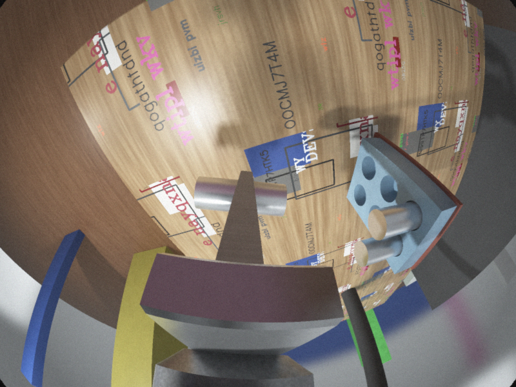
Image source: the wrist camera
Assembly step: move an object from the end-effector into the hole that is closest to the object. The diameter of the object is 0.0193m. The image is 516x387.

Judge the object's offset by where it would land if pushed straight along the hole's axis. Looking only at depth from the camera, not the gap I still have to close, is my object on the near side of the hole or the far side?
It's on the near side.
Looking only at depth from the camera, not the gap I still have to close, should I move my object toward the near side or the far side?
Toward the far side.
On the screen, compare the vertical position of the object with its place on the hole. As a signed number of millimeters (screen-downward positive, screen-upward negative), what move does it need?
+1.3 mm
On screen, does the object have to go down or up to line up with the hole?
Down
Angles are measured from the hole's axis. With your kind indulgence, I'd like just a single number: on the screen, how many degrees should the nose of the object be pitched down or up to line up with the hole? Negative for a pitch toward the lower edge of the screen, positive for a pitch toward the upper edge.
+12°
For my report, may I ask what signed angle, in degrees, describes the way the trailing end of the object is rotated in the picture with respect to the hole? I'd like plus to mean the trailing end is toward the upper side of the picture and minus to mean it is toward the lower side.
+12°
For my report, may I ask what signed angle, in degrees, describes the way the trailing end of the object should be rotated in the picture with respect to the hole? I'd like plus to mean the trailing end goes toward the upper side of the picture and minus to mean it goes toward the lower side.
-12°
